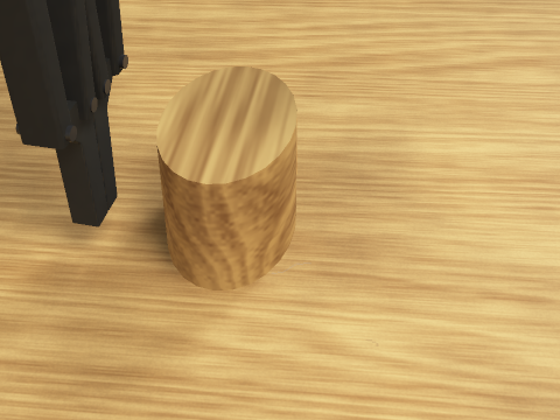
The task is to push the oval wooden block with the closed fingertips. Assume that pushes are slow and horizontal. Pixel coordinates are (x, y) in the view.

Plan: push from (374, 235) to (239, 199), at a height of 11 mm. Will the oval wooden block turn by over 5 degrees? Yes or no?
No
